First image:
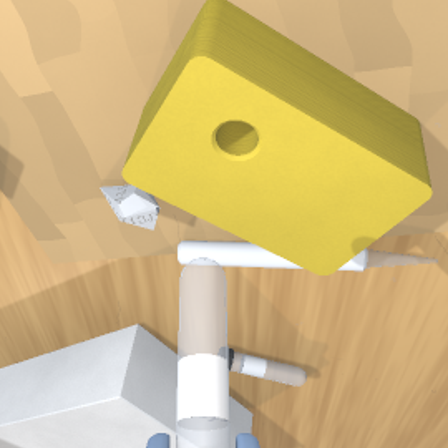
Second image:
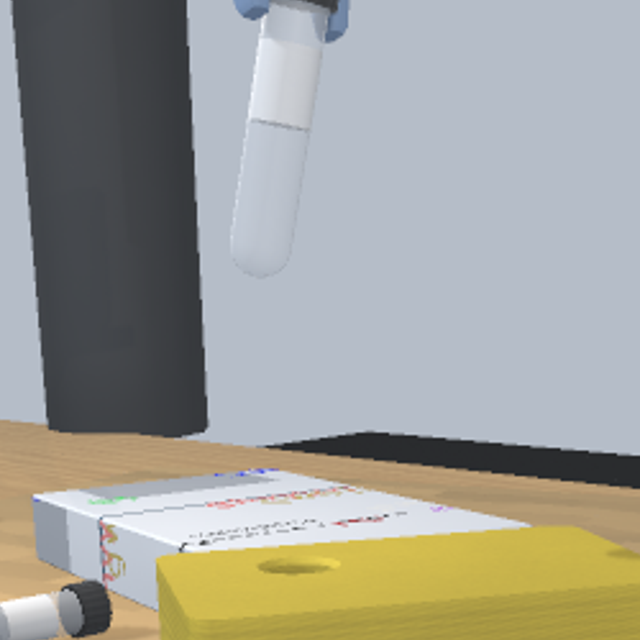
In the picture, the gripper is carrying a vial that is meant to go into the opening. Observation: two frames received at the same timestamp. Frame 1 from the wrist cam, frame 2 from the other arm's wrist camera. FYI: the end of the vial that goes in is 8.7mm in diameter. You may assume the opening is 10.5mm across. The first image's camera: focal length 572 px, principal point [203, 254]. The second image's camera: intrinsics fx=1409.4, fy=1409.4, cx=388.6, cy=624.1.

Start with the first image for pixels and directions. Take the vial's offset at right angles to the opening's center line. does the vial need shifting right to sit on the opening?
yes

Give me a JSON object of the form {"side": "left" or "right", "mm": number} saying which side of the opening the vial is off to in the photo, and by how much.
{"side": "left", "mm": 2.9}

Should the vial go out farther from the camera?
Yes

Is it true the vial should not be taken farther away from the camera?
No

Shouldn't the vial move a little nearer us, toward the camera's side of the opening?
No

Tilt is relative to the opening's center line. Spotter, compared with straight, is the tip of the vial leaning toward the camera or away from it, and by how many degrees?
Toward the camera, 8°

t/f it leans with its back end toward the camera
false

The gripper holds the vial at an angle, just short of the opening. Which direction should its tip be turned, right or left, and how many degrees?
Right, 8 degrees

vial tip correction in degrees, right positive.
8
